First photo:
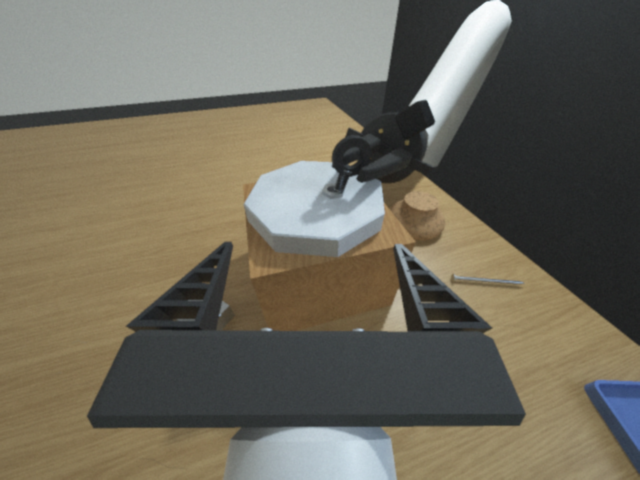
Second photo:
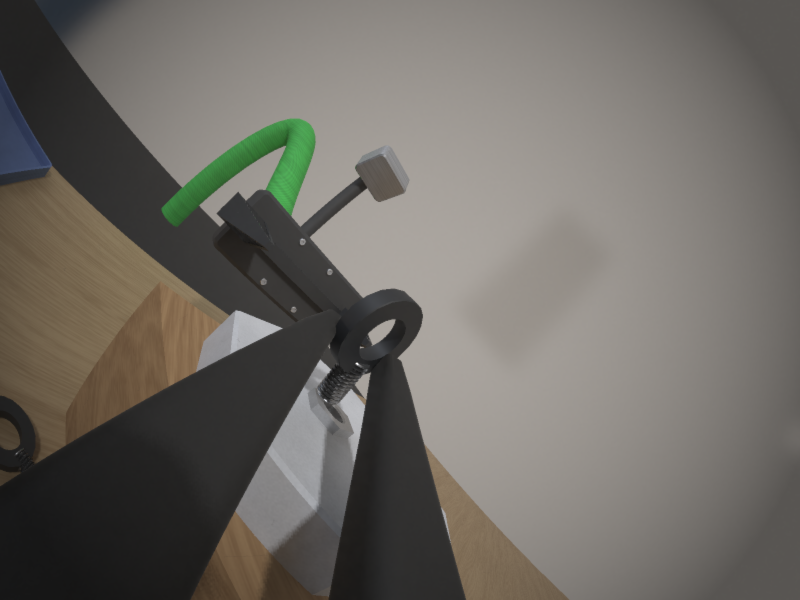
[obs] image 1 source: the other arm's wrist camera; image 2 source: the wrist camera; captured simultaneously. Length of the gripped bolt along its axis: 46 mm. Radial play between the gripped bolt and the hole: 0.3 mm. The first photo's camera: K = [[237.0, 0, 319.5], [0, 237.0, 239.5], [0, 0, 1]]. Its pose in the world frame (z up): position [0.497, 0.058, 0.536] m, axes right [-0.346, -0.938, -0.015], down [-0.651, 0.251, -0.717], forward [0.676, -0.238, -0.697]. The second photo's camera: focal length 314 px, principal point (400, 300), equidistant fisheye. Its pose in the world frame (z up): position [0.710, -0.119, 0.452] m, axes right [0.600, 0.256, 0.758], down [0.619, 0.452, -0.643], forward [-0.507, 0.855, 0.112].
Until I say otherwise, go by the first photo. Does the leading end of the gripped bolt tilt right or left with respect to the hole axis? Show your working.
Leading end at (338, 189)
30 mm back along its center line: (351, 156)
If it were straight, that would be at (340, 156)
The difference has a component of 11.4 px right
At about 1.25 px/mm, that's 11.4 / 1.25 = 9.1 mm
Its back end leans asin(9.1 / 30) = 18° that way, so its leading end points left
Final answer: left
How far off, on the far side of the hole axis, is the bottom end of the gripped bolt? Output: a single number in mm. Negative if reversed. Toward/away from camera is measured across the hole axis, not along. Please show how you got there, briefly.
The first photo: leading end at (338, 189), hole at (333, 189)
The second photo: leading end at (327, 395), hole at (334, 410)
Let g be the gap along the axis, d the offset away from the first photo's camera, and s the offset to the right in the first photo
s ≈ 4.5 mm
In the first photo it looks -0.2 mm out along the axis: 0.85 g + 0.53 d - 0.01 s = -0.2
In the second photo it looks 1.8 mm out along the axis: 0.96 g - 0.2 d - 0.18 s = 1.8
Solving: g = 2.0 mm, d = -3.5 mm
Final answer: -3.5
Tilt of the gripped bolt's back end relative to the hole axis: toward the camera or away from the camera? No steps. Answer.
away
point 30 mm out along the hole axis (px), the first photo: (334, 157)
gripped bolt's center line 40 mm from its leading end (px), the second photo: (397, 311)
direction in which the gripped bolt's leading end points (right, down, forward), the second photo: [-0.63, 0.76, 0.17]
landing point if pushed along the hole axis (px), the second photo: (323, 398)
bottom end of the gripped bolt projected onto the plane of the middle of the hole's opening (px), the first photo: (338, 191)
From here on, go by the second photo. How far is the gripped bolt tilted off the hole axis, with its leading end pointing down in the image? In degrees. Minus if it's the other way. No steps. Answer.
+8
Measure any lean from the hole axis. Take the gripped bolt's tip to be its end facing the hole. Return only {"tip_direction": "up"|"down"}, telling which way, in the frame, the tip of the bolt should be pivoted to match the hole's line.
{"tip_direction": "up"}
